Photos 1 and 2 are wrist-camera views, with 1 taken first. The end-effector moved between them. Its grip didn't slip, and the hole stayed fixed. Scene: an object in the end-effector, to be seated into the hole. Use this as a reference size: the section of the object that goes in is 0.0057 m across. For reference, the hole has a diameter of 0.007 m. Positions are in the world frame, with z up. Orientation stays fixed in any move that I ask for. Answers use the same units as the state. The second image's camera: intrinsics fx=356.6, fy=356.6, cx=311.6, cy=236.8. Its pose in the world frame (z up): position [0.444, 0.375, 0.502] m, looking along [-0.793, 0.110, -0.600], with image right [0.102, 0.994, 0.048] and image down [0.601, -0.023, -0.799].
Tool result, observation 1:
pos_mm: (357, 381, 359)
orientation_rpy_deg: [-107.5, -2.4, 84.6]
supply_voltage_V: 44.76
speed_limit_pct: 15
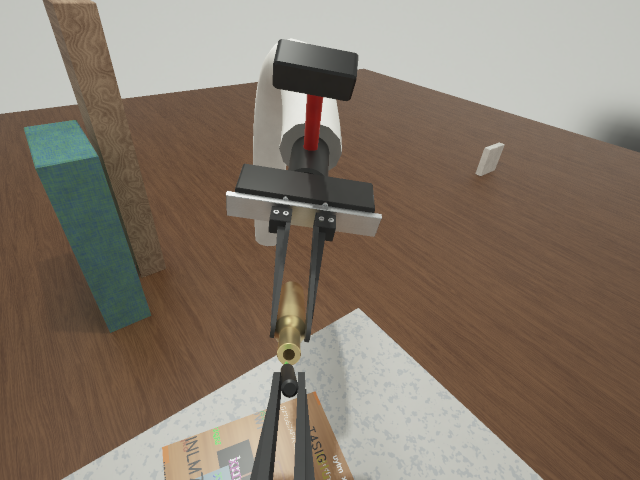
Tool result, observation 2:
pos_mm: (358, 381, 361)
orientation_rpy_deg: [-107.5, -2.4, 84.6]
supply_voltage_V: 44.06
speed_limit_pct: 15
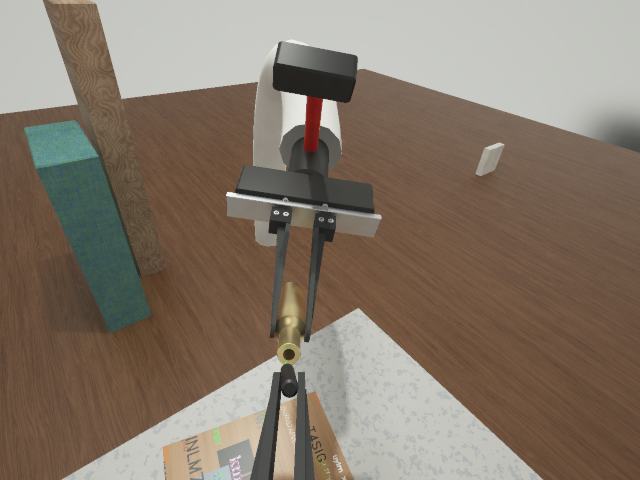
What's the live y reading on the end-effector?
381 mm
